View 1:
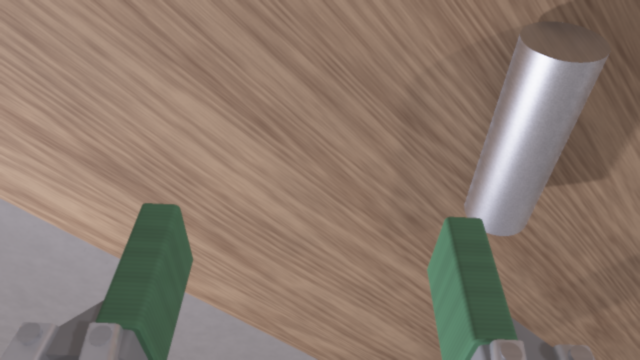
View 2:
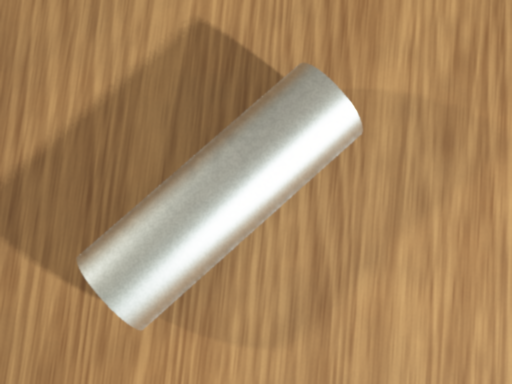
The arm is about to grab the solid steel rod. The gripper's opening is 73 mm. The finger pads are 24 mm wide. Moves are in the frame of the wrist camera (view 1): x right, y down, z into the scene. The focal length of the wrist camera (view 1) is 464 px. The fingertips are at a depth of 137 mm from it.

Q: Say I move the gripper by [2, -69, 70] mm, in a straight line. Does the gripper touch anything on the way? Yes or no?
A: No

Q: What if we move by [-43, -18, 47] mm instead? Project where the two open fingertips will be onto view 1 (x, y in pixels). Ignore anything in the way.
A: [113, 174] and [298, 182]

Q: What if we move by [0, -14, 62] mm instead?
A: [229, 185] and [399, 193]

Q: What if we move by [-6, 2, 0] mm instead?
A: [166, 241] and [414, 252]

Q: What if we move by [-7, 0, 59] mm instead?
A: [210, 217] and [383, 225]

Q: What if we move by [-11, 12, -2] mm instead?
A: [148, 274] and [399, 285]

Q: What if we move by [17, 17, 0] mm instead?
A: [245, 293] and [492, 303]

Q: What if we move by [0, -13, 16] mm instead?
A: [201, 189] and [423, 199]
